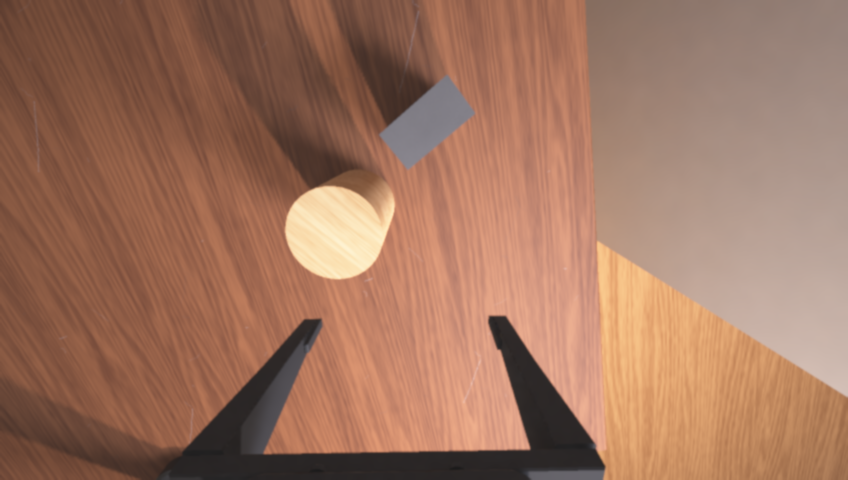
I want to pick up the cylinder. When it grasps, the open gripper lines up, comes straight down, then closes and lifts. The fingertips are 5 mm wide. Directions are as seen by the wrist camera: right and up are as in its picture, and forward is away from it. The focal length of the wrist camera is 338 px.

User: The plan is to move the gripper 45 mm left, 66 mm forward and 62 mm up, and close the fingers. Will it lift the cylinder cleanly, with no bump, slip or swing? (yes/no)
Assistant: yes

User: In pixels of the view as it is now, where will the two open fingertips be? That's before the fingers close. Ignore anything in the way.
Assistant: (285, 209) and (404, 207)

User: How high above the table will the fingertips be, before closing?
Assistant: 72 mm

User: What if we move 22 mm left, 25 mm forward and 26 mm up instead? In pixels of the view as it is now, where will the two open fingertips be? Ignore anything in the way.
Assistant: (297, 266) and (440, 263)

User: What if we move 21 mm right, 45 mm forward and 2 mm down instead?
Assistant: (378, 307) and (508, 305)

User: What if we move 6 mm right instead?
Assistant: (334, 321) and (499, 319)

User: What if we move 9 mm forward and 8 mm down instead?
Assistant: (327, 332) and (484, 329)
